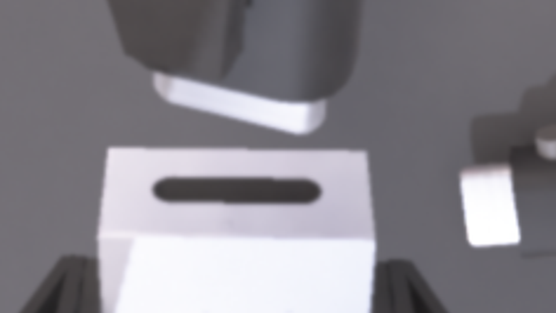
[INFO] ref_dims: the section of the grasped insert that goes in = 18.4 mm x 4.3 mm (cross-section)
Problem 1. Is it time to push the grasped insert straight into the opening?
Not yet. Swing the grasped insert's tail end 13° to the far side, pivoting on its tip. Roll it 16° counterclockwise, as seen from its tail end. Shift the grasped insert 1.8 mm to the far side. Then guide it straight in.
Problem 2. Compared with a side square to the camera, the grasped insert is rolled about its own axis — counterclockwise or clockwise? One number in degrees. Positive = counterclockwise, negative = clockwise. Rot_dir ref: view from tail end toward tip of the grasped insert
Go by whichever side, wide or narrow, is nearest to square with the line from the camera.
-15
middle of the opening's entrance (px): (236, 190)
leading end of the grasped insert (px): (238, 103)
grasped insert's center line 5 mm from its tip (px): (239, 71)
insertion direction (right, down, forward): [0.01, 0.81, 0.59]
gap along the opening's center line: 13.2 mm
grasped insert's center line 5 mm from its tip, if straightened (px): (239, 63)
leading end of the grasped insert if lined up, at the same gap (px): (237, 93)
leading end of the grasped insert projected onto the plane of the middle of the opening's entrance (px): (237, 200)
